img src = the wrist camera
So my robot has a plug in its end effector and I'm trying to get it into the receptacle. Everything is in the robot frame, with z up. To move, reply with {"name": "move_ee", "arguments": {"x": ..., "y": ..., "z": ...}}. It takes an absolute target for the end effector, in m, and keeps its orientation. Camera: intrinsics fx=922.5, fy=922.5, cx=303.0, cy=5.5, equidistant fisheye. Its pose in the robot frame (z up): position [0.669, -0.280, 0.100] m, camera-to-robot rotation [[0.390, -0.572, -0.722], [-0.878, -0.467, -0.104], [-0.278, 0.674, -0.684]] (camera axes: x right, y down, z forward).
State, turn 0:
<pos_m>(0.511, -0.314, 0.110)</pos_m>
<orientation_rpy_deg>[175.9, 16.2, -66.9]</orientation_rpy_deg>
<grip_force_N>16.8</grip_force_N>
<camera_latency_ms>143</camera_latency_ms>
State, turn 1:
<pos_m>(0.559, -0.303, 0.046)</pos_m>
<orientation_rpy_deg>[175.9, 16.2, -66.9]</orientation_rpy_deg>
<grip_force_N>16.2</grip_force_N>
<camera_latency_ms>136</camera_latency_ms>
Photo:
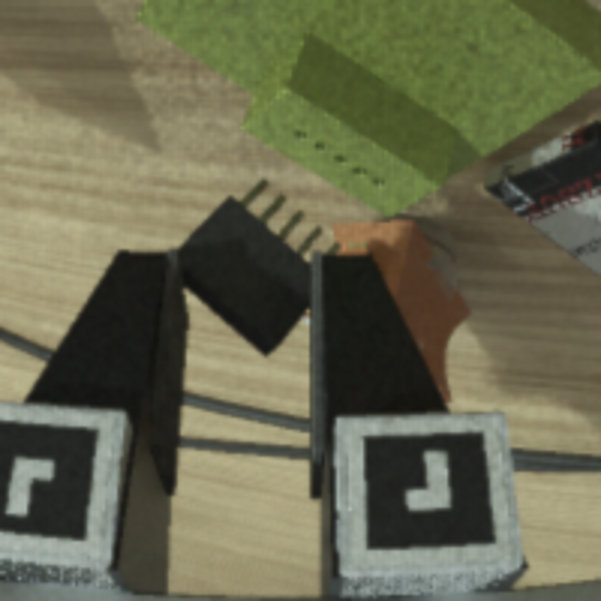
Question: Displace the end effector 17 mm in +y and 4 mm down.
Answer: {"name": "move_ee", "arguments": {"x": 0.559, "y": -0.286, "z": 0.042}}
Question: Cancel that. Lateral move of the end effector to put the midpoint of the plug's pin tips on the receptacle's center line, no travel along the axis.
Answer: {"name": "move_ee", "arguments": {"x": 0.565, "y": -0.304, "z": 0.046}}
